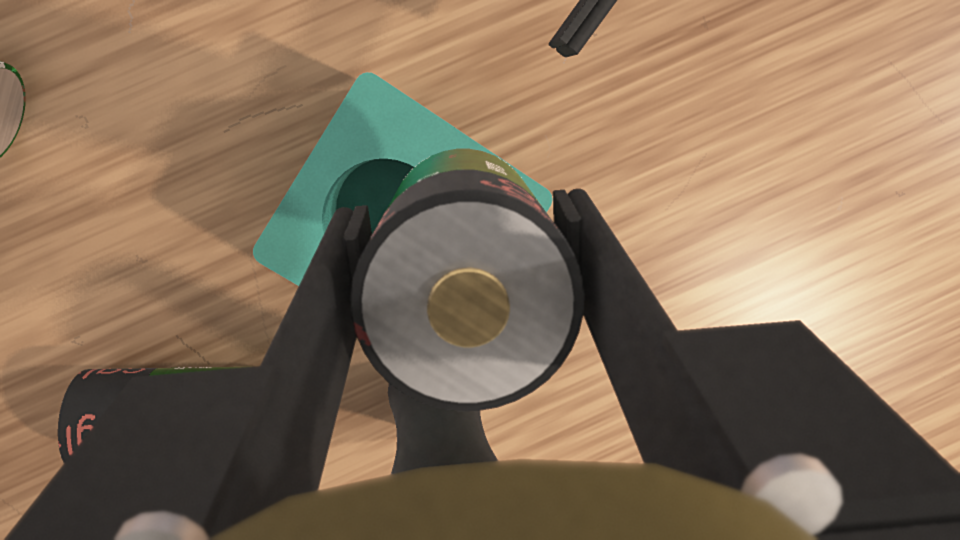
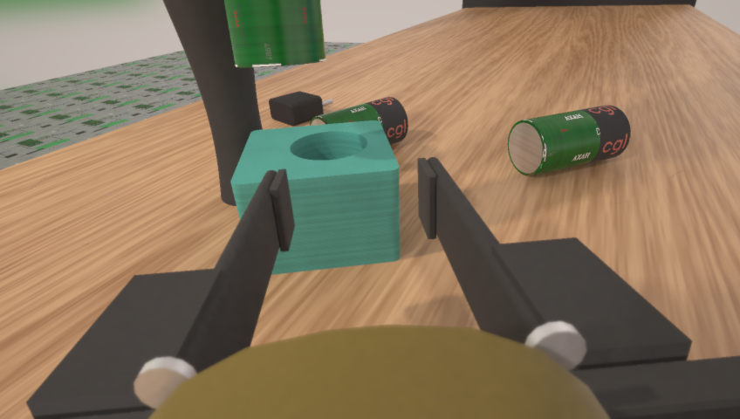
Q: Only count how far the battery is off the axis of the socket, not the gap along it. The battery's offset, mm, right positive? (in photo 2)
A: -15 mm

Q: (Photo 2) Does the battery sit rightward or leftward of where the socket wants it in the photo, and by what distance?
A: Leftward, 15 mm

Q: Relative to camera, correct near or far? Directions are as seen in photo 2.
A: Far

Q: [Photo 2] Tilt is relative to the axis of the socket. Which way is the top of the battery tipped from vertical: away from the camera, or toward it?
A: away

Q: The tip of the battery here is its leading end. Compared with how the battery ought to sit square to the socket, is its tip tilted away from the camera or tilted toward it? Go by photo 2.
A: Toward it

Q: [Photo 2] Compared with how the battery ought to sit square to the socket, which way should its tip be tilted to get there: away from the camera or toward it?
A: Away from the camera
